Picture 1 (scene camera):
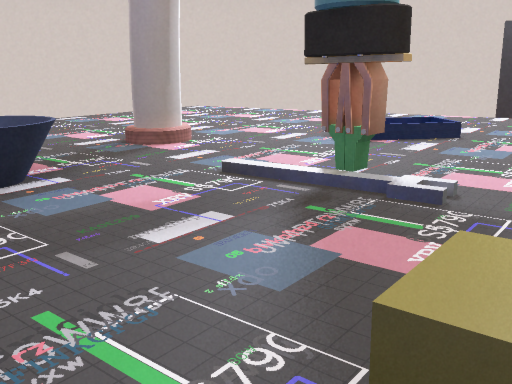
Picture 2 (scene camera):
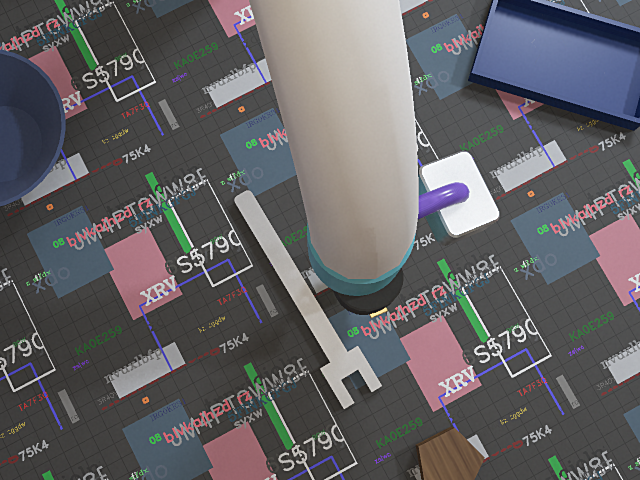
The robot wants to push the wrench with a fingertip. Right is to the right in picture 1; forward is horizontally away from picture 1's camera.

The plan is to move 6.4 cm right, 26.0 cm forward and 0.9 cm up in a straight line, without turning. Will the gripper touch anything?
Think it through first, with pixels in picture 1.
Path of the gripper's tip: (351, 168) to (362, 125)
Height above the table: 0.5 cm to 1.4 cm
After 19.6 cm, a finger hits the tray at (357, 125).
Answer: Yes
